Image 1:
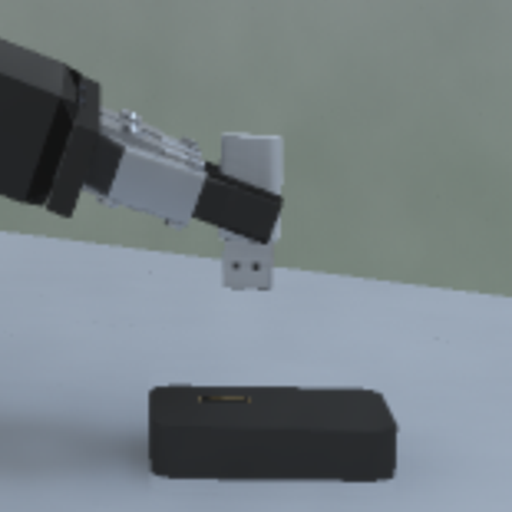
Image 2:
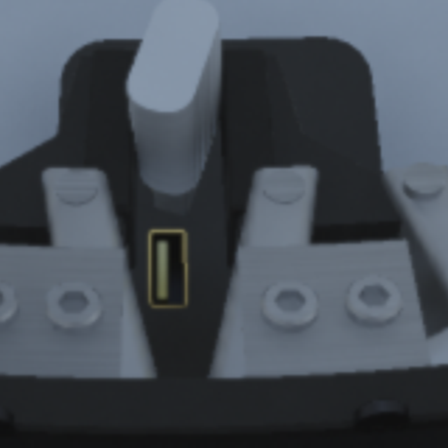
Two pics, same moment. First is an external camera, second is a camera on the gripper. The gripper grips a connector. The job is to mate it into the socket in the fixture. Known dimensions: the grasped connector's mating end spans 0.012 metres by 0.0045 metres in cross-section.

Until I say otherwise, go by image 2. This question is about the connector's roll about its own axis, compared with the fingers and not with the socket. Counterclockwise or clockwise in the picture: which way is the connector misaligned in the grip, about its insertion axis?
clockwise
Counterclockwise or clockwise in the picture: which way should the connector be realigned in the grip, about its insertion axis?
counterclockwise
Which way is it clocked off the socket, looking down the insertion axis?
Clockwise
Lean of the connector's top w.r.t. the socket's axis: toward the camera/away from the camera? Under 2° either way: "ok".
ok
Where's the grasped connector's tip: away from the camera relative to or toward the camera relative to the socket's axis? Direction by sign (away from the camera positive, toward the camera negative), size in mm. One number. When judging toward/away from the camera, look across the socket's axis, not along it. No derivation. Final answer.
5
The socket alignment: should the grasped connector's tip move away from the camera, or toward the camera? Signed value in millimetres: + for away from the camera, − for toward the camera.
-5
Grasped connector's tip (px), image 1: [247, 288]
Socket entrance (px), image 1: [224, 399]
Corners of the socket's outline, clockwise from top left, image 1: [199, 397], [247, 397], [248, 401], [200, 400]
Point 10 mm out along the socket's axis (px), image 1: [224, 360]
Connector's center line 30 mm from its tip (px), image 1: [251, 166]
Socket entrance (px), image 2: [167, 268]
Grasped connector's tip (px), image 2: [184, 174]
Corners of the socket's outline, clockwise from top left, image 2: [151, 231], [183, 231], [184, 305], [151, 305]
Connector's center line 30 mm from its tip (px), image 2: [176, 80]
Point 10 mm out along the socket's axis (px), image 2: [167, 250]
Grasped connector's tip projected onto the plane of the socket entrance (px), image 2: [184, 237]
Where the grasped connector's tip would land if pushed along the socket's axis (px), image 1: [244, 401]
